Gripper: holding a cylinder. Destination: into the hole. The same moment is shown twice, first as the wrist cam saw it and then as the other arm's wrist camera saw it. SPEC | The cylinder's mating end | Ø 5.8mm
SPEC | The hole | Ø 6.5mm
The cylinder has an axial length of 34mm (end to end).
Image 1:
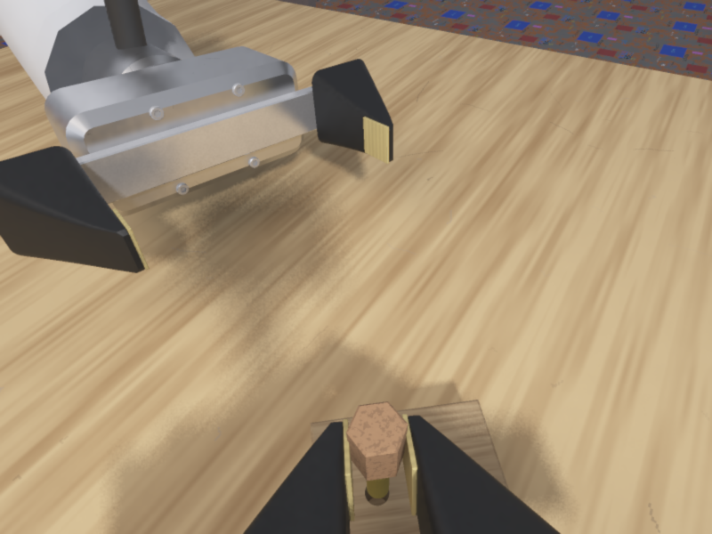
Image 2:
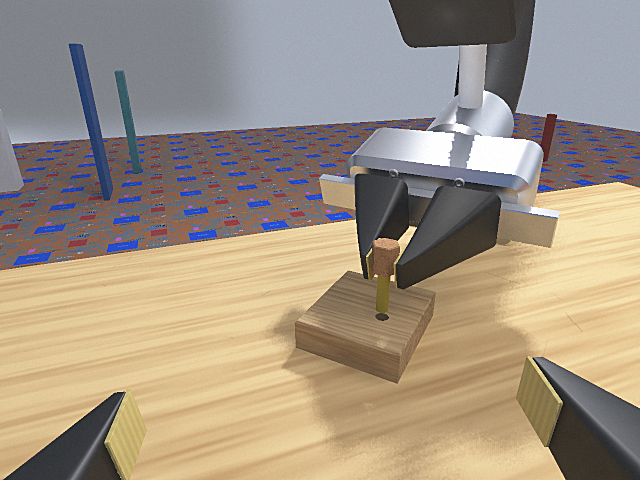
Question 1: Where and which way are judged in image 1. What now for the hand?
It's lined up and straight, so guide it straight in.
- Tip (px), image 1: [377, 486]
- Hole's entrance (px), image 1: [377, 492]
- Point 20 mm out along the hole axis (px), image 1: [376, 463]
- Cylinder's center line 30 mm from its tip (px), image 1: [377, 436]
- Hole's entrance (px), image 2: [381, 316]
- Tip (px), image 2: [381, 309]
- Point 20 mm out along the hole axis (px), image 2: [384, 280]
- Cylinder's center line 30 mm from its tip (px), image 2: [385, 252]
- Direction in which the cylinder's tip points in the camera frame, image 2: [0.00, 0.91, 0.41]
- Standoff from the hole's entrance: 4 mm
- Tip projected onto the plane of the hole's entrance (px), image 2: [381, 316]
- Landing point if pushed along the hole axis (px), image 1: [377, 492]
